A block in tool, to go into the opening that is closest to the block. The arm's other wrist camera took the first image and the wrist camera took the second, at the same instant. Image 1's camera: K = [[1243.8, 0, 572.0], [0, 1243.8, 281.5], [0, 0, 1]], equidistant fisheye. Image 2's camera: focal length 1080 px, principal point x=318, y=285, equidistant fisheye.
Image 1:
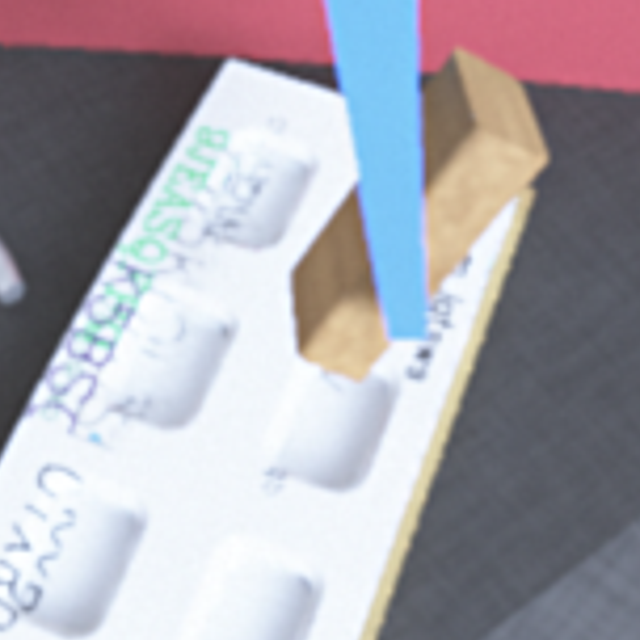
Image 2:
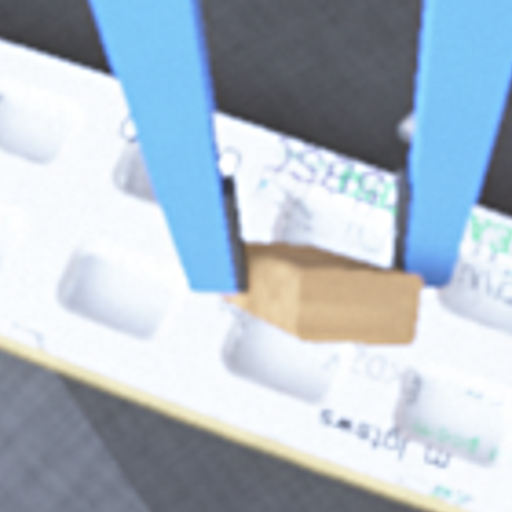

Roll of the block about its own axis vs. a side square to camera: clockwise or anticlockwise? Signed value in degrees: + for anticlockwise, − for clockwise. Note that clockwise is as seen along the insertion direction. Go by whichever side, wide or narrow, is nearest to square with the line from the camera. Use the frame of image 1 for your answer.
28
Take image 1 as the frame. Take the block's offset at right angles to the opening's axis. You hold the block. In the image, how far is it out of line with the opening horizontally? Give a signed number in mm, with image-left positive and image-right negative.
+2.2 mm
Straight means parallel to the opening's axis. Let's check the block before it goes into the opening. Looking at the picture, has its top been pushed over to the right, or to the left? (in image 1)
Right
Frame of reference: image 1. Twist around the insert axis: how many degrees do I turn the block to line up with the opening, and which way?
21°, clockwise
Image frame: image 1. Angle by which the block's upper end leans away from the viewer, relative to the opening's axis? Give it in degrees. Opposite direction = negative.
21
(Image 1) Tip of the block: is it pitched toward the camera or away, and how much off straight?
Toward, 21°
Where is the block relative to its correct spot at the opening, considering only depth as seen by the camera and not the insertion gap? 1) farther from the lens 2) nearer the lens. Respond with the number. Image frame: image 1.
2
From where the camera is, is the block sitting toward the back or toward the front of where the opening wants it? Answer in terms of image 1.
front
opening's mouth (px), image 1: x=333, y=415
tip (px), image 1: x=325, y=324
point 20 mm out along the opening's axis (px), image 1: x=339, y=350
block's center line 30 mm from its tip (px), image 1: x=458, y=154
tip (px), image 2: x=269, y=271
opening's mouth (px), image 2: x=287, y=352
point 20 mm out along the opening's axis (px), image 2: x=292, y=316
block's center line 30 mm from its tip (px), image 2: x=337, y=299
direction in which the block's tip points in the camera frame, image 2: [-0.36, -0.14, 0.92]
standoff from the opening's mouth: 34.5 mm
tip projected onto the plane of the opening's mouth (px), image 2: x=263, y=339
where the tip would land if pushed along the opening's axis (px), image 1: x=317, y=442
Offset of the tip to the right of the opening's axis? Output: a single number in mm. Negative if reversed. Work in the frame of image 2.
-4.9
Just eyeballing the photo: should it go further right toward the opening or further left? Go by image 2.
It should go further right.
